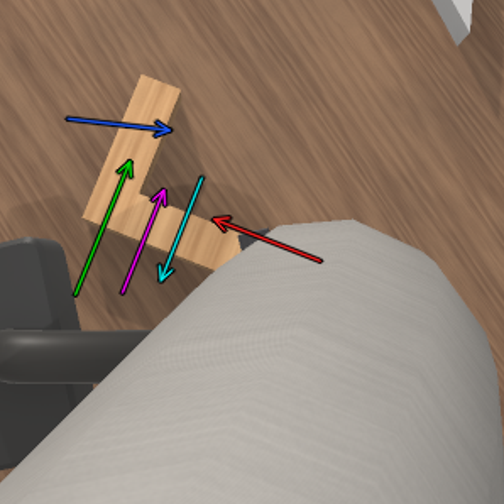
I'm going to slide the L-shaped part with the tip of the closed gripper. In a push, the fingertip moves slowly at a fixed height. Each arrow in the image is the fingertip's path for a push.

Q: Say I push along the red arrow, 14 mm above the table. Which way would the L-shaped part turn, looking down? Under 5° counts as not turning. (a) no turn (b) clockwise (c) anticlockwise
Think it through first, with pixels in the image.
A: The push goes from (320, 261) to (214, 219).
In the image, it goes mostly left.
The center of mass is at (162, 196).
The push's line passes through the center of mass.
Pushing left, through the center of mass, slides it with almost no turn.
Answer: a
